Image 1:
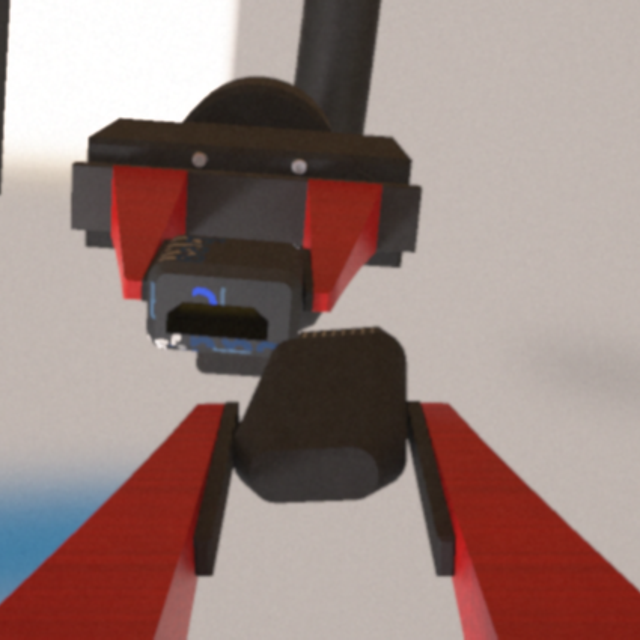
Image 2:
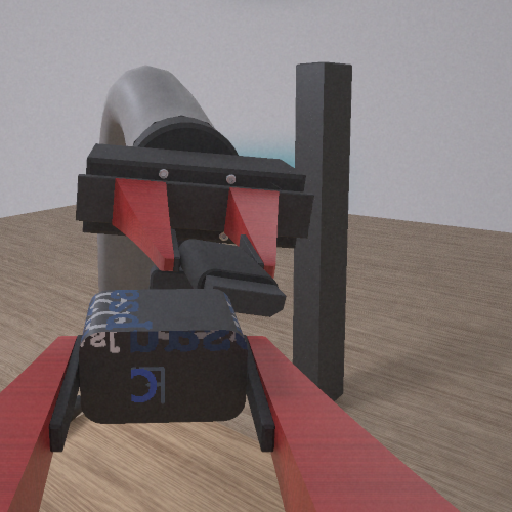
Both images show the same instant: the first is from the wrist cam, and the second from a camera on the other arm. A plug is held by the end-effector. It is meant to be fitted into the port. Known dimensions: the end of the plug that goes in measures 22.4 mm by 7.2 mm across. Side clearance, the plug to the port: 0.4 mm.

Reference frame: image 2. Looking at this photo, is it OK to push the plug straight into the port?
Not yet. Tilt the plug's tail end 6.7° right, pivoting on its tip. Twist it 11.5° clockwise, as seen from its tail end. Move the plug 25.1 mm left and 11.3 mm toward the camera. Then push it straight in.
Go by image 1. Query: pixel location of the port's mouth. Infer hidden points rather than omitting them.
(217,320)
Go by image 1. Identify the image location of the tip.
(341,345)
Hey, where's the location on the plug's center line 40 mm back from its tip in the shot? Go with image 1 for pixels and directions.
(320,441)
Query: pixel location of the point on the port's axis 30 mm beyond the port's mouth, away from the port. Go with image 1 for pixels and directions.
(197,381)
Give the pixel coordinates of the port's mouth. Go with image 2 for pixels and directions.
(155,318)
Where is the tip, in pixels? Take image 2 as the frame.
(248,302)
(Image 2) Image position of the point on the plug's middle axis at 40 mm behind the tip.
(214,260)
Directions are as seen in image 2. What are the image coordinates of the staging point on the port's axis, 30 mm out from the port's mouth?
(153,274)
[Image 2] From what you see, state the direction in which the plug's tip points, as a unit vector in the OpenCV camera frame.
[0.15, 0.19, -0.97]
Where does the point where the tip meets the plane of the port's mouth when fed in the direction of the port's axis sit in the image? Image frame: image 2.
(262,333)
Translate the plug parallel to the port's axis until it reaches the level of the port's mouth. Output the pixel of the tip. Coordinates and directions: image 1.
(339,311)
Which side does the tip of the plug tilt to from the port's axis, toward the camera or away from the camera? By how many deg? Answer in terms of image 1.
Away, 1.6°
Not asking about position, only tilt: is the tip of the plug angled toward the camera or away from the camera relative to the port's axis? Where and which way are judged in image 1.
Away
